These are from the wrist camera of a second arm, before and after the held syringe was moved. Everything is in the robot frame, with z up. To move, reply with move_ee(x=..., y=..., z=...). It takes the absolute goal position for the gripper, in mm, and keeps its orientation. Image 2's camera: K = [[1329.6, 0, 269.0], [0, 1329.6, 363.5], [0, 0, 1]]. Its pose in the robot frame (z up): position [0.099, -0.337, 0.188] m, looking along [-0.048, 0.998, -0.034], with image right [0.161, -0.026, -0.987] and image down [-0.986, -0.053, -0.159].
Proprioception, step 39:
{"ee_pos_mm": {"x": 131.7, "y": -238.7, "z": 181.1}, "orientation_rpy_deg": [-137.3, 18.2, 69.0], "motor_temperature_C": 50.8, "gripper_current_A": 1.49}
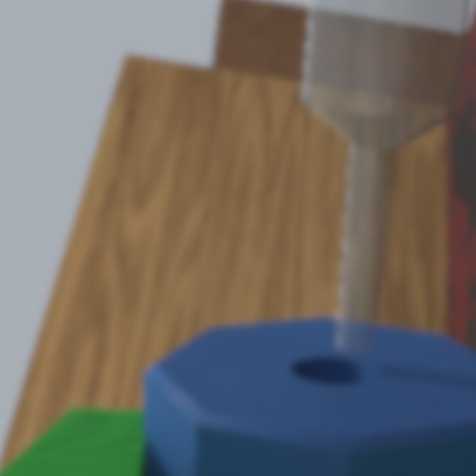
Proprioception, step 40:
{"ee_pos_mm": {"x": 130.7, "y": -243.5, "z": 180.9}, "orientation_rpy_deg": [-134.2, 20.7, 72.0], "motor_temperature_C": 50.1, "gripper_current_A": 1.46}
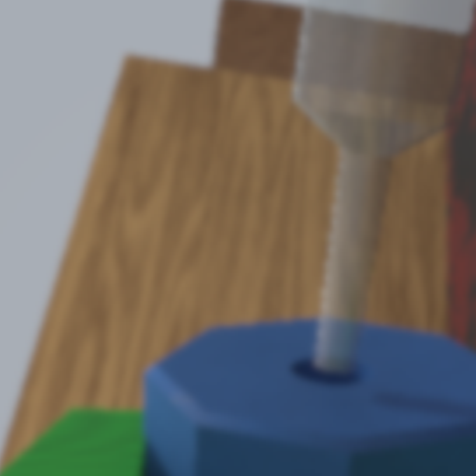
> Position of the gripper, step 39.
{"x": 131.7, "y": -238.7, "z": 181.1}
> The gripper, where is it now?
{"x": 130.7, "y": -243.5, "z": 180.9}
